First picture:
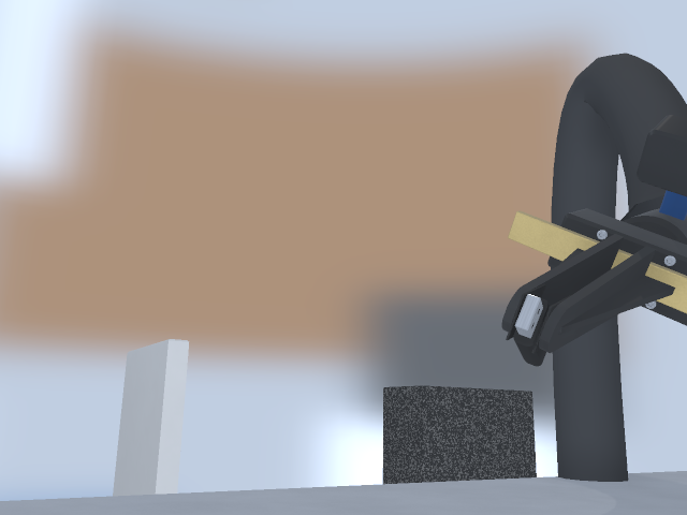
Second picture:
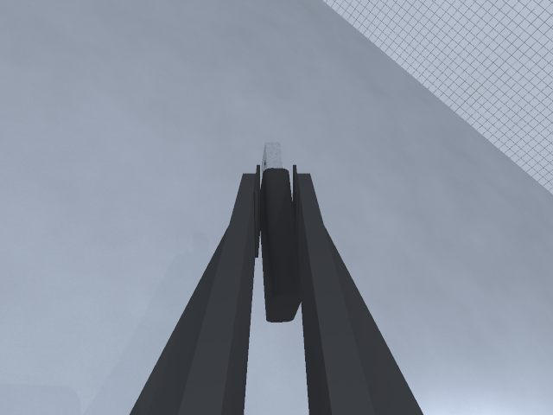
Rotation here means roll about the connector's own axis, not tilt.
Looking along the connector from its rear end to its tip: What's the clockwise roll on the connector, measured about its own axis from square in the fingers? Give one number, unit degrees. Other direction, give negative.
7

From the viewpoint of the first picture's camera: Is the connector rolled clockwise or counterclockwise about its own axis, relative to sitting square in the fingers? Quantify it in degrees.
Counterclockwise, 7°

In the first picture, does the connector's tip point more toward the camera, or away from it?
Toward
